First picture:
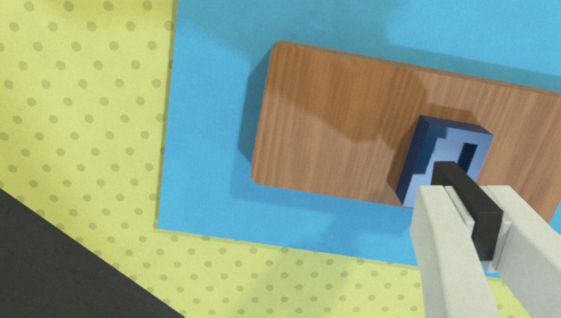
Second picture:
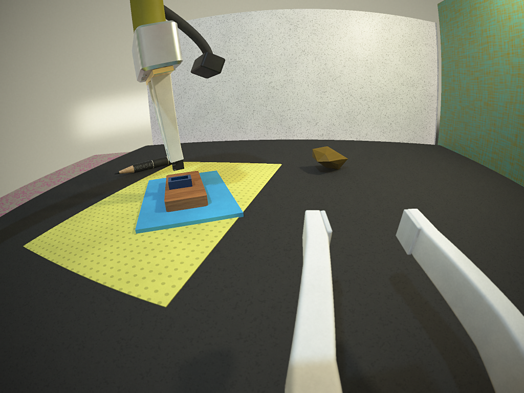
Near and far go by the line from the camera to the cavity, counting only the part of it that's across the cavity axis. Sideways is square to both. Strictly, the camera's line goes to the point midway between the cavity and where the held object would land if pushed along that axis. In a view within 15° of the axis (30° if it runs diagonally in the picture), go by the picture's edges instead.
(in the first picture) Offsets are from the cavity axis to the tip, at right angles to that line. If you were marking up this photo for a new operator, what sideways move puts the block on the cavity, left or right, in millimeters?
Right, 3.6 mm
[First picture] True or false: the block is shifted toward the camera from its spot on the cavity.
True
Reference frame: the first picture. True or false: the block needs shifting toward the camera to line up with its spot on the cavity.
False
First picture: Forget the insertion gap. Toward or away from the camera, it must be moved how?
Away from the camera
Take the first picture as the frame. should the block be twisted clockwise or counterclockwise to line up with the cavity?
clockwise
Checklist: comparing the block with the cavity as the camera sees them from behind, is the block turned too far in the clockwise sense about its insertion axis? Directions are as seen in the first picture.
No
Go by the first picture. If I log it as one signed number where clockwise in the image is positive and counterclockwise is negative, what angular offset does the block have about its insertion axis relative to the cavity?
-11°
